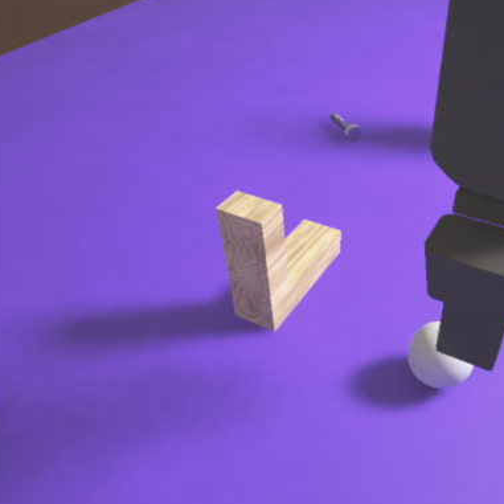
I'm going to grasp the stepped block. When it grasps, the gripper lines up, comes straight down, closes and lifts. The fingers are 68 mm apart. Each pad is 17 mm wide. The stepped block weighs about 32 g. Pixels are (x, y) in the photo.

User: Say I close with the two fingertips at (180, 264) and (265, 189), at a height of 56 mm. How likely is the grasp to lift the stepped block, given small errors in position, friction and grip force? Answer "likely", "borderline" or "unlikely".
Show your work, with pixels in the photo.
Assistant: Way in: clear.
The fingers overlap it by 14 mm from their tips.
Width at the pads: 15 mm
Once gripped, the pads press on it head-on.
Weight: about 32 g
Center of mass: (277, 263), 20 mm horizontally from the middle of where it's gripped
The pads can hold that.
Answer: likely
